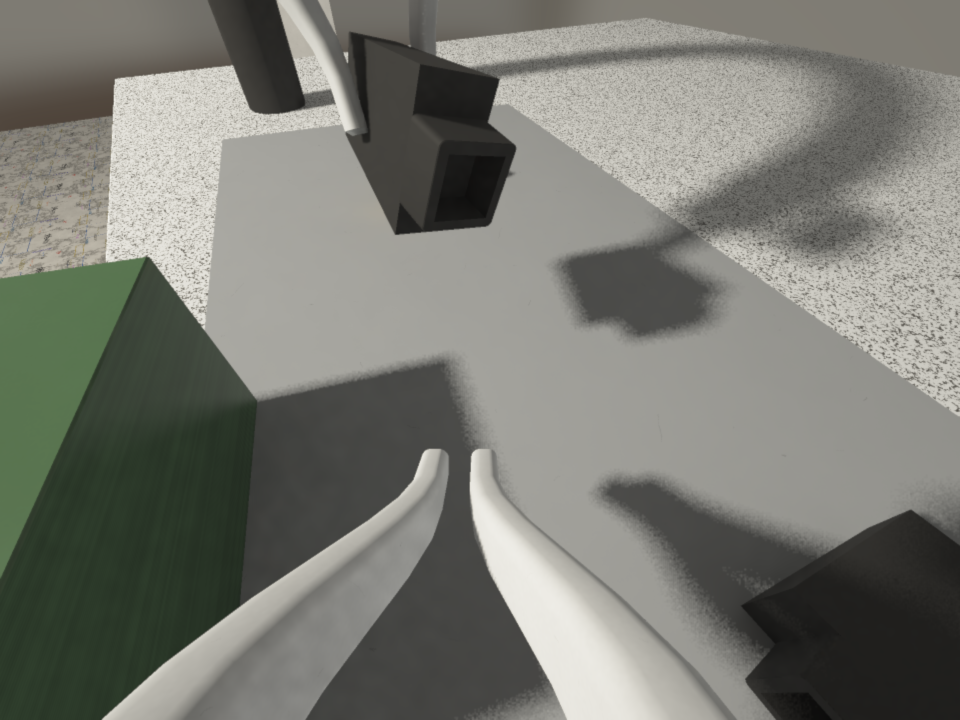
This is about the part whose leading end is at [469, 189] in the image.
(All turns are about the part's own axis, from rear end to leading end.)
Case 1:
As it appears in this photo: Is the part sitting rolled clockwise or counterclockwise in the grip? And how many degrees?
clockwise, 14 degrees
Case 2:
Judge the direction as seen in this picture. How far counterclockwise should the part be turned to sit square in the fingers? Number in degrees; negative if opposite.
14
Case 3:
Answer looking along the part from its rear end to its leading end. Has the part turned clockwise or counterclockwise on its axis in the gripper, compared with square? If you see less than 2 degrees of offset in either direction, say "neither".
counterclockwise
